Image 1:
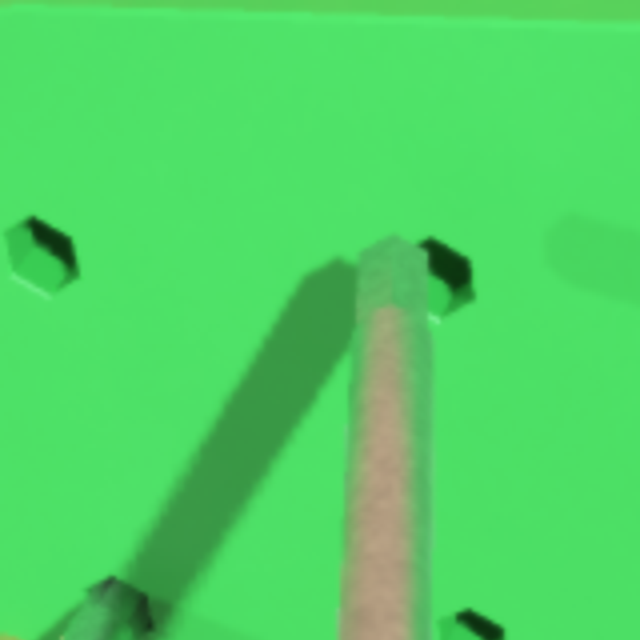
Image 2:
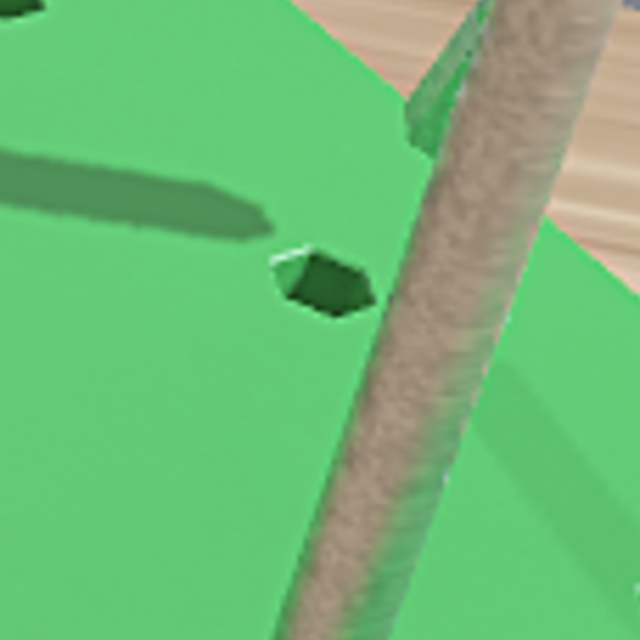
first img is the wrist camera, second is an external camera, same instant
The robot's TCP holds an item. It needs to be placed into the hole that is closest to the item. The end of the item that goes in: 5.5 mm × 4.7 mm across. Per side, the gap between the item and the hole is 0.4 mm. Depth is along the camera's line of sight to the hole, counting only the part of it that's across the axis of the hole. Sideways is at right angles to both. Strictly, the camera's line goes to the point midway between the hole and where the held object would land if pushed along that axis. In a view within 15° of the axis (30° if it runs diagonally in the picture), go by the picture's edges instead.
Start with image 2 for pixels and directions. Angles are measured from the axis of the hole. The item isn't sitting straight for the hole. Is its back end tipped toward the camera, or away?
Toward
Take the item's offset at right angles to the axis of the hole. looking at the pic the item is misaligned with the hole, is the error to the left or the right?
to the right
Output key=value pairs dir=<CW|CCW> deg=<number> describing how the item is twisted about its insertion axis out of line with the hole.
dir=CW deg=5
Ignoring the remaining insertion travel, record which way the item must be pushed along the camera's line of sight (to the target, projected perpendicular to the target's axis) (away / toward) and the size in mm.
Toward, 4.4 mm
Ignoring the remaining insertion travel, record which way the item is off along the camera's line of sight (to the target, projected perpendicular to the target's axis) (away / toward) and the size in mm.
Away, 4.4 mm
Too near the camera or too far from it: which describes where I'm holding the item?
Too far from it.
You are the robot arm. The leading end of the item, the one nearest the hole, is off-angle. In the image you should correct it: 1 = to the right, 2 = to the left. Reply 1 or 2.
1
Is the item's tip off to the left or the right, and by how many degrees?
The left, 13°
